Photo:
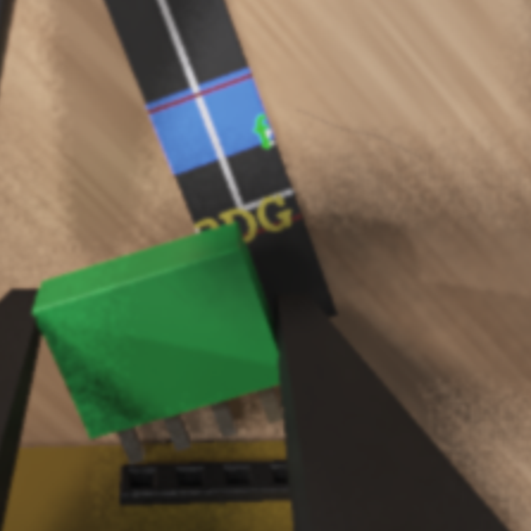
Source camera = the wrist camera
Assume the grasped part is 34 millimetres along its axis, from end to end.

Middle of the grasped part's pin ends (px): [206, 437]
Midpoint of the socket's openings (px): [214, 475]
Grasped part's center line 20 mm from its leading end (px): [166, 339]
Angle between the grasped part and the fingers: 94 degrees
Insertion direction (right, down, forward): [-0.04, 0.95, 0.30]
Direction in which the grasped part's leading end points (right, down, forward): [0.31, 0.90, 0.32]
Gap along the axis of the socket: 7.7 mm
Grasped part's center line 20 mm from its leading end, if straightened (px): [210, 331]
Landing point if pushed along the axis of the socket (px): [204, 476]
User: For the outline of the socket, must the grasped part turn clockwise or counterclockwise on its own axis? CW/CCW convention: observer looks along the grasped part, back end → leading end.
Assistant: Counterclockwise
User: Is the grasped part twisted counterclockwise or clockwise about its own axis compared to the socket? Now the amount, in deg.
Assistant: 3 degrees clockwise
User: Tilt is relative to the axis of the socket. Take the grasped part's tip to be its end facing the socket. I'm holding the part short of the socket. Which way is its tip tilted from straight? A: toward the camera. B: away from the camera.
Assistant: B
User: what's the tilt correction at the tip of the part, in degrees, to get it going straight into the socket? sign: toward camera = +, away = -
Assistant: +2°
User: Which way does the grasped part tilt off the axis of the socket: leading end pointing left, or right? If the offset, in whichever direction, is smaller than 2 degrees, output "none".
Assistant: Right
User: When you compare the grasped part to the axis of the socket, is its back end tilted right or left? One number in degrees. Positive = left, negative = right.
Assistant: 20
